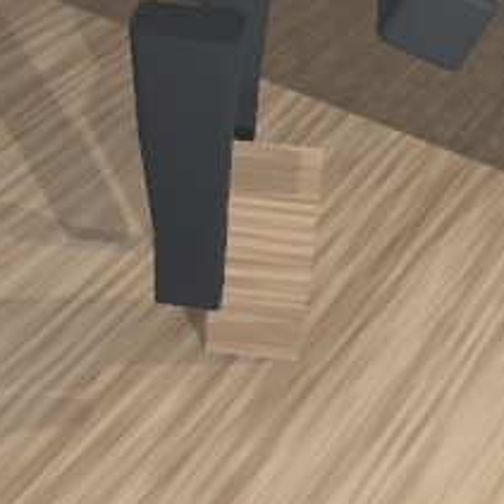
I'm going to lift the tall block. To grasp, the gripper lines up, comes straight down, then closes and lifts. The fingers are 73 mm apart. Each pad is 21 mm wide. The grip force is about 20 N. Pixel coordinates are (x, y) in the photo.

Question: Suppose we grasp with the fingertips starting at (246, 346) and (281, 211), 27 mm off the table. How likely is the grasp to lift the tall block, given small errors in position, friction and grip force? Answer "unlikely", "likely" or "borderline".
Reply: likely
